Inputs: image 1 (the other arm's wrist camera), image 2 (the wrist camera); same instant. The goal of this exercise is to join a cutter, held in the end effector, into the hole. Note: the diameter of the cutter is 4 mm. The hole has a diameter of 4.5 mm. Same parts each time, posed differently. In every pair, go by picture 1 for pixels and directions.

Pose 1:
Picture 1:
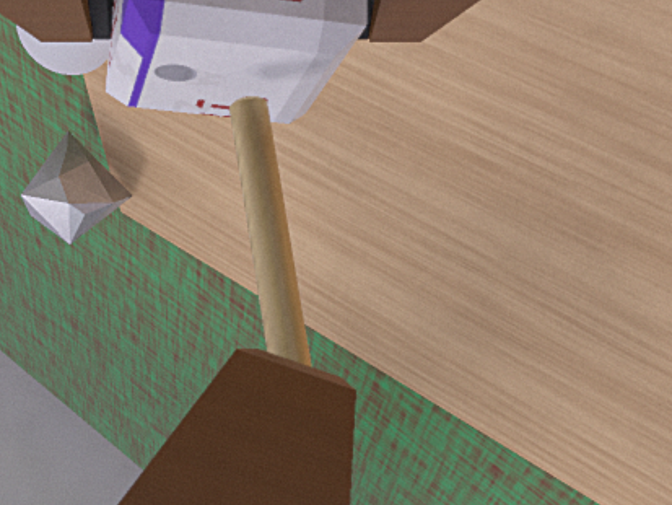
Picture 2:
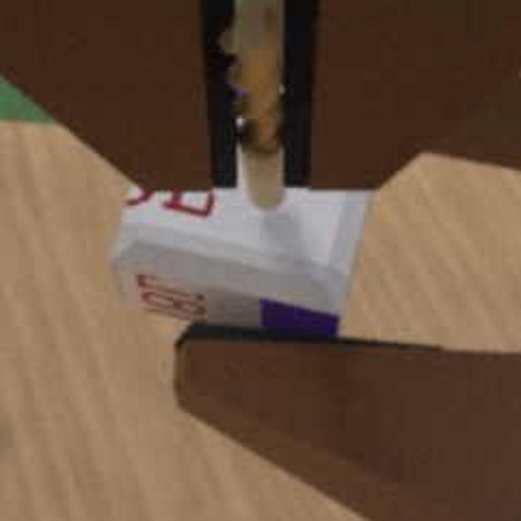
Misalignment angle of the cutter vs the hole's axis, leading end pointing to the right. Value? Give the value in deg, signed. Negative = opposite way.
-11

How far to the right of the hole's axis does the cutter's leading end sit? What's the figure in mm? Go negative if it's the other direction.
8

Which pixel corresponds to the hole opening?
(175, 73)

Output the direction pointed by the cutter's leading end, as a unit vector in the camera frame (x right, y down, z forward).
[-0.15, -0.95, 0.28]

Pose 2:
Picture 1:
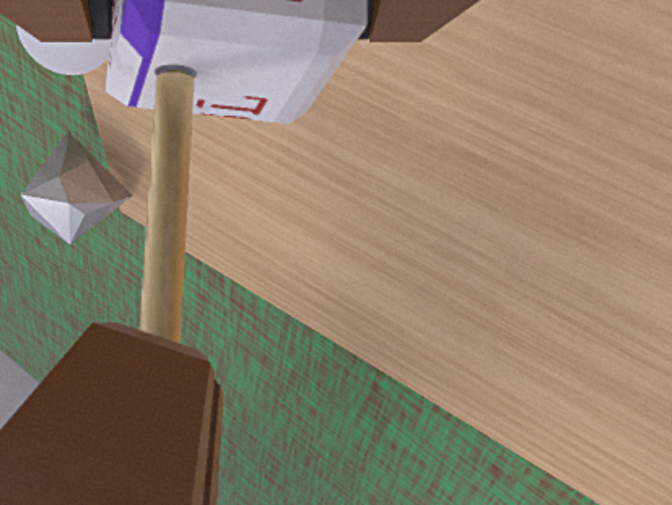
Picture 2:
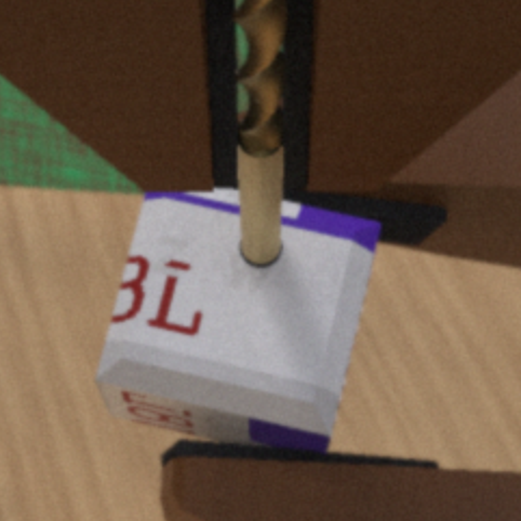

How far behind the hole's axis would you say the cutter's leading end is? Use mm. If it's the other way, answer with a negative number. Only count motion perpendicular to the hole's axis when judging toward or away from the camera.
0

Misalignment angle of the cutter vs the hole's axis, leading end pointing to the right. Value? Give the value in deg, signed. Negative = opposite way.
0

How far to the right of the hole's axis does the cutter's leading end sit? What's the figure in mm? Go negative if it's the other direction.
0

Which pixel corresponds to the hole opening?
(175, 73)

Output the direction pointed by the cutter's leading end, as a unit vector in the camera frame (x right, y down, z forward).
[0.04, -0.96, 0.29]

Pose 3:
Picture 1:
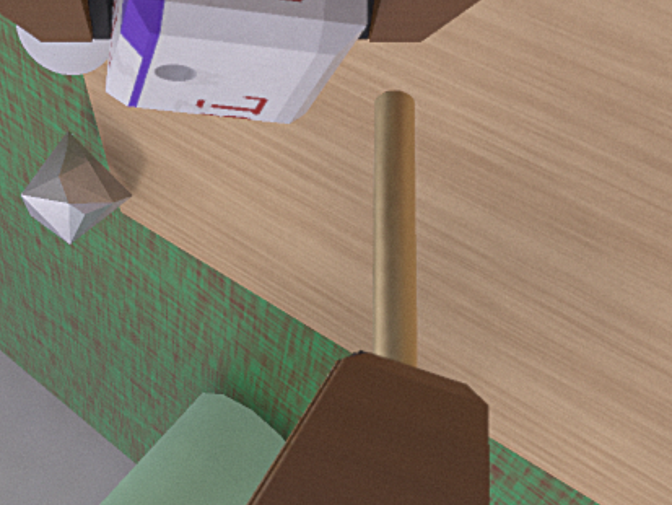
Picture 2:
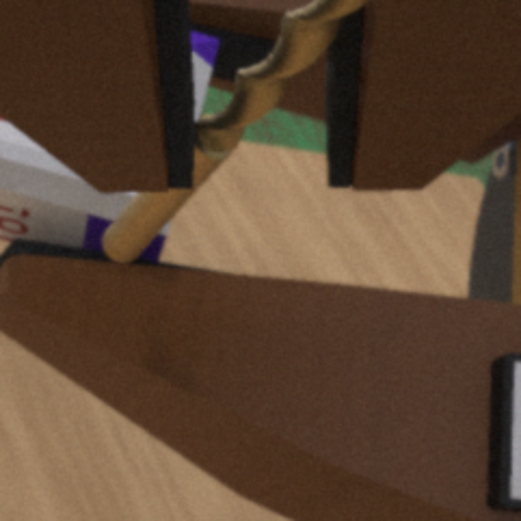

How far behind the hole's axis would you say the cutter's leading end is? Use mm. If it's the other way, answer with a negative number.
-2

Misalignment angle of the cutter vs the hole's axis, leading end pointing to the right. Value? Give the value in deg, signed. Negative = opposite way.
1

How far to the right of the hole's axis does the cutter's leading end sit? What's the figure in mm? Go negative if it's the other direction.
22

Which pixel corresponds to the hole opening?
(175, 73)

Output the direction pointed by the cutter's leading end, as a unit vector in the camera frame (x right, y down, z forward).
[0.06, -0.88, 0.47]
